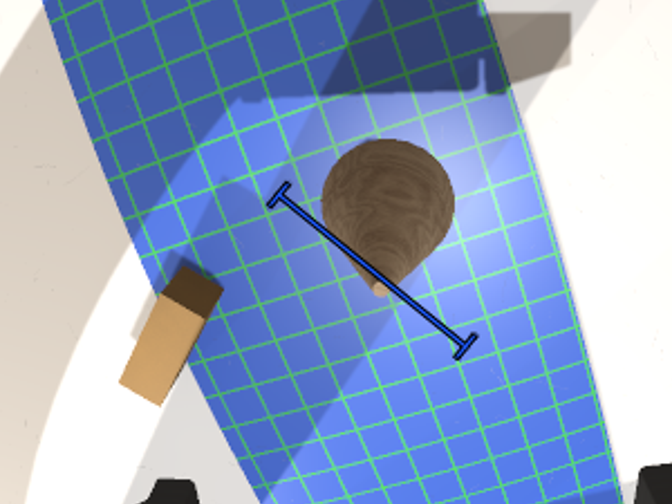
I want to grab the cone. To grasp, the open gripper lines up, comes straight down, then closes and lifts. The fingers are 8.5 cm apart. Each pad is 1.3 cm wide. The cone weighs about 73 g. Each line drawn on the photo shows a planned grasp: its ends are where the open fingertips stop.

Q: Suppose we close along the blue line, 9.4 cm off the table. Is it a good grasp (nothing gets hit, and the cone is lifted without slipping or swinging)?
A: Yes
